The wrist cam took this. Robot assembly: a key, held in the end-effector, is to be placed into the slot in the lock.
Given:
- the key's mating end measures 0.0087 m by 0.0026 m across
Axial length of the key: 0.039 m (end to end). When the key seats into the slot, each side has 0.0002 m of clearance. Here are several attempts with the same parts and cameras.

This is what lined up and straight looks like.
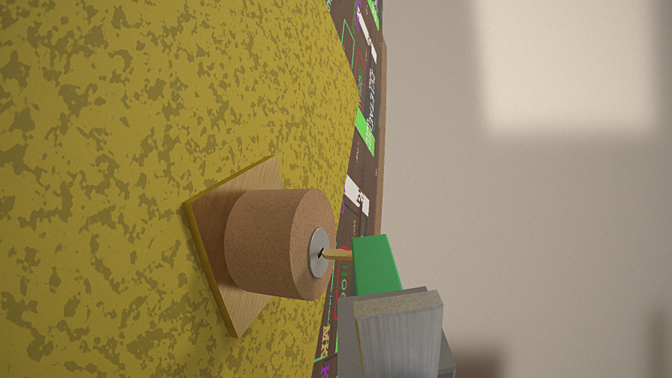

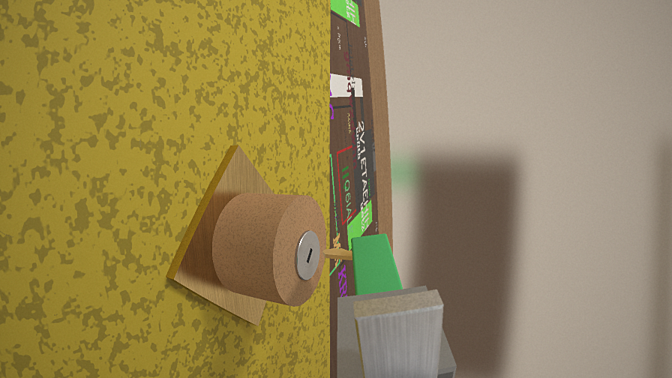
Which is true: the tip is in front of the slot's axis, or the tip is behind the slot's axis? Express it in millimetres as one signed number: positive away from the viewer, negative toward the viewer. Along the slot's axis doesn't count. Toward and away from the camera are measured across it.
1.7

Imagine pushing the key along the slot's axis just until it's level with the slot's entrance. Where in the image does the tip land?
(311, 250)

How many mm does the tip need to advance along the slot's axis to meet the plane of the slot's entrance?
8.3 mm

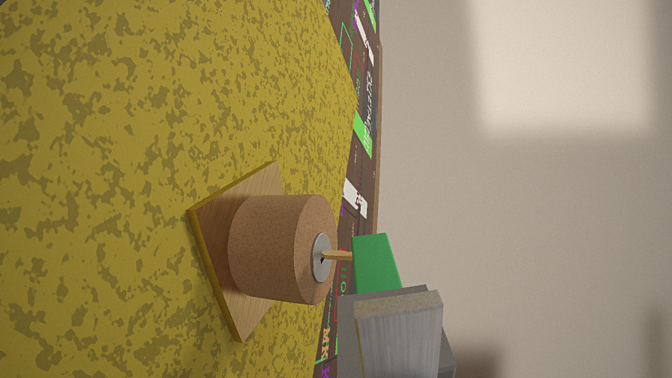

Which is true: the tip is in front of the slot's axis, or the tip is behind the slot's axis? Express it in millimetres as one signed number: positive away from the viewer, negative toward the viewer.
-3.1

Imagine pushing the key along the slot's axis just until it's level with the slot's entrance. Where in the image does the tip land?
(321, 253)

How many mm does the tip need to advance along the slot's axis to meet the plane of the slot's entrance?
0.7 mm

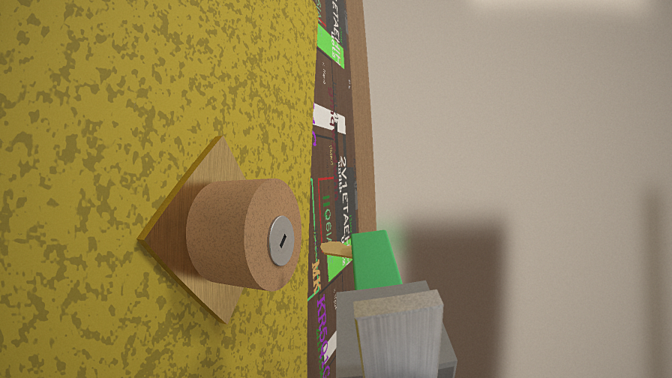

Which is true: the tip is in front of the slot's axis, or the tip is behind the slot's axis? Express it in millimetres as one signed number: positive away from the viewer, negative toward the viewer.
5.2

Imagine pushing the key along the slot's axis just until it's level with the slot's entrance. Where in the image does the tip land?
(287, 244)

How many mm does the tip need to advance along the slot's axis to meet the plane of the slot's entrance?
22.4 mm

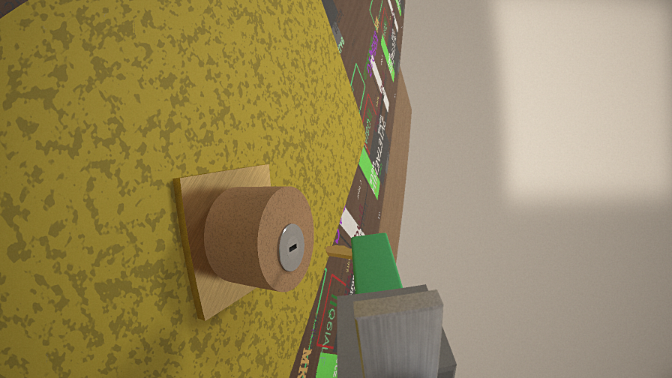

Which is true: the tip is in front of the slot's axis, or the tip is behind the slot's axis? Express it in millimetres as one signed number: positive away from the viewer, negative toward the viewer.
3.8

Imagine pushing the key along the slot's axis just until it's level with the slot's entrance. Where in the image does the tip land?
(296, 246)

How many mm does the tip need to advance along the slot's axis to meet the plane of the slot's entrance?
21.3 mm

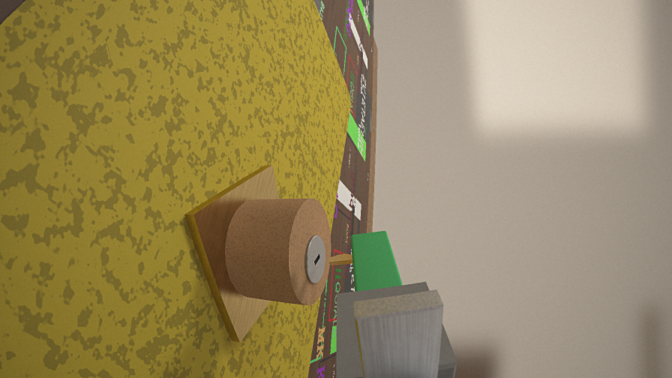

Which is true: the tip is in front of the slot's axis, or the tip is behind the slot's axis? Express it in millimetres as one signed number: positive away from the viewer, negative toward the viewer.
0.0

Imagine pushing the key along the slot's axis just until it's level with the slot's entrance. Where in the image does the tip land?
(317, 259)

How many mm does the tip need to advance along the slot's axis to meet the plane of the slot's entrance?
8.2 mm

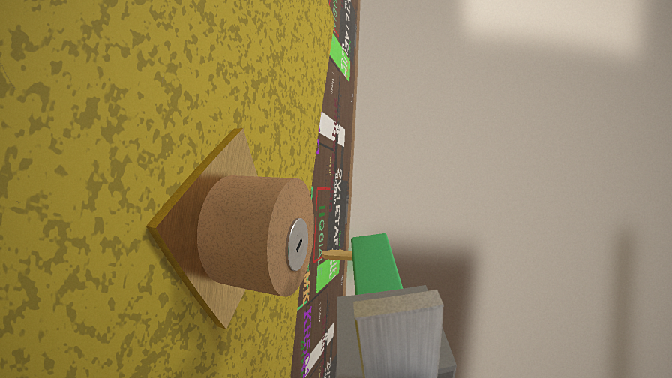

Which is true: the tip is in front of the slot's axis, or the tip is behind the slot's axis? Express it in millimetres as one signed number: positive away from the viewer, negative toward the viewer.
11.6

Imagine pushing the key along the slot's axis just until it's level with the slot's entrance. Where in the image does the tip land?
(305, 251)

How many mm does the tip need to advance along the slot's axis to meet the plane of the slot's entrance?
10.8 mm

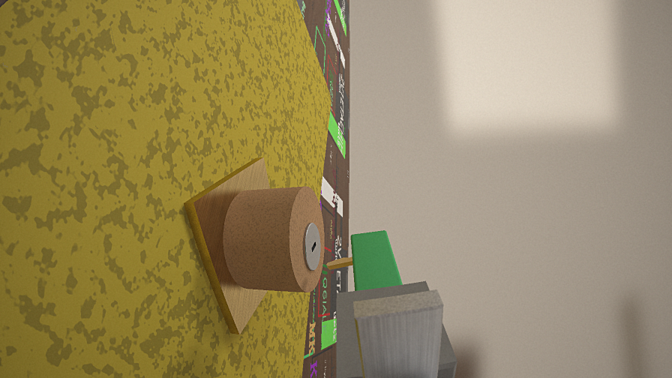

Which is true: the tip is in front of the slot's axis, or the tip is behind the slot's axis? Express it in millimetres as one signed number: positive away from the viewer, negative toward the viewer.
-4.5

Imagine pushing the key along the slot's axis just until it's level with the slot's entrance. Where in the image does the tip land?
(311, 265)

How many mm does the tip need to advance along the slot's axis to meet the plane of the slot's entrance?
10.4 mm
